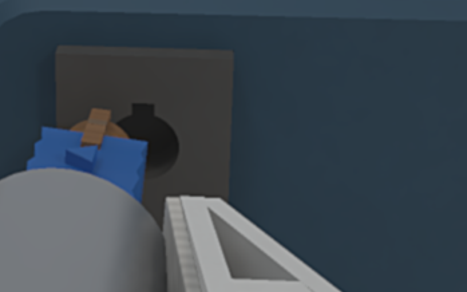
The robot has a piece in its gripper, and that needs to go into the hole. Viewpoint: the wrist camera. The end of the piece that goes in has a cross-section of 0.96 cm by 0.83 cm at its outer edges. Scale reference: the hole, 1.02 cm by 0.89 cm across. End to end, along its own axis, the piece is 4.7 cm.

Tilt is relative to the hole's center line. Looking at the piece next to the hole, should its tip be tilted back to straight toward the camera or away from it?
Its tip should be tilted back away from the camera.
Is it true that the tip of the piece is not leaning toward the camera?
No
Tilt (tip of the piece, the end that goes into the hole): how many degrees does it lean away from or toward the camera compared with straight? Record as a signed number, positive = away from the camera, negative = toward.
-3°
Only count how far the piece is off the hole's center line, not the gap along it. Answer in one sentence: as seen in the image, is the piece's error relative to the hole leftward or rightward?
Its error is leftward.
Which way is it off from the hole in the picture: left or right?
Left
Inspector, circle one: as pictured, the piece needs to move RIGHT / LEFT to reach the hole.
Right
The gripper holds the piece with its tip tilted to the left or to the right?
The tip is tilted to the right.
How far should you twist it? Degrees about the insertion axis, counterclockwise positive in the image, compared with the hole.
+5
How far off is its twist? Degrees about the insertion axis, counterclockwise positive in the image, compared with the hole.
-5
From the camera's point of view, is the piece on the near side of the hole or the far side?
The near side.
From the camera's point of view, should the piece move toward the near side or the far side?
Toward the far side.
